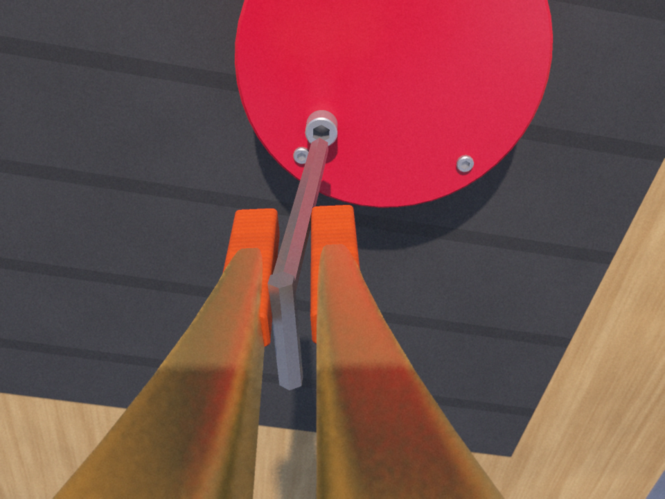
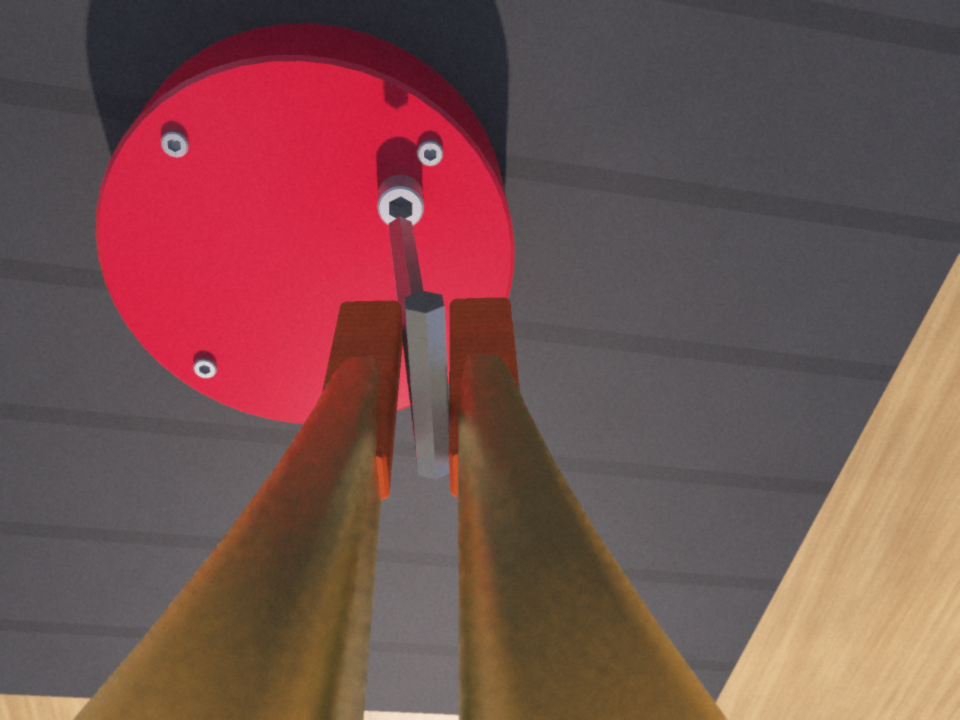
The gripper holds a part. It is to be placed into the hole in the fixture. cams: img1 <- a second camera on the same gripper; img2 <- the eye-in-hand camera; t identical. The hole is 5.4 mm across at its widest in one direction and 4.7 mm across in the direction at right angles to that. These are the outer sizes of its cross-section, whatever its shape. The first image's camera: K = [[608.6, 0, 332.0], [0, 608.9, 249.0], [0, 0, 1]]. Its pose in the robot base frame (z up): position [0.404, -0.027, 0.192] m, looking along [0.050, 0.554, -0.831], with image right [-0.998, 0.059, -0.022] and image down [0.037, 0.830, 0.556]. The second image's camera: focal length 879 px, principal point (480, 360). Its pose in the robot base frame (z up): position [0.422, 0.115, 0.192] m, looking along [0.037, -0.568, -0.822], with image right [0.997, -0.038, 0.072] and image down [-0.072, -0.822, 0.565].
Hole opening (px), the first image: (321, 133)
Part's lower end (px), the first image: (320, 146)
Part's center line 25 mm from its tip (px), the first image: (308, 188)
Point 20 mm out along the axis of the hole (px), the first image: (318, 164)
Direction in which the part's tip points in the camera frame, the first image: [0.09, -0.55, 0.83]
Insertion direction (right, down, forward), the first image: [0.02, -0.56, 0.83]
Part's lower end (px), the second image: (400, 227)
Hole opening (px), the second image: (400, 208)
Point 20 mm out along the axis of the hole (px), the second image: (400, 255)
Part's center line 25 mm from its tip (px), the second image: (410, 294)
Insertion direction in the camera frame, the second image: [-0.07, -0.56, 0.82]
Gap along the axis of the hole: 8.6 mm
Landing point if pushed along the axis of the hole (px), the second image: (400, 208)
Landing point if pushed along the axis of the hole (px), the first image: (321, 133)

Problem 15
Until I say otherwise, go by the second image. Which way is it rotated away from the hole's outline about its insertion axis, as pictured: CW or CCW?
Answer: CCW

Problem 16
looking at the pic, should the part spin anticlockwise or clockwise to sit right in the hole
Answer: clockwise

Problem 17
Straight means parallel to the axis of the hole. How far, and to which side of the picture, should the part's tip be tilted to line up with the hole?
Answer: 4° to the right

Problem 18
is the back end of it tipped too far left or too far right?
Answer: right

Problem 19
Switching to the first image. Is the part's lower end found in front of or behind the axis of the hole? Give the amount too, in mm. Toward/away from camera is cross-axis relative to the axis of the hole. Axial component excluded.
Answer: 0.0 mm

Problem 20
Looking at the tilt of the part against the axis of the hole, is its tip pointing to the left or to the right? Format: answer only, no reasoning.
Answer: Right
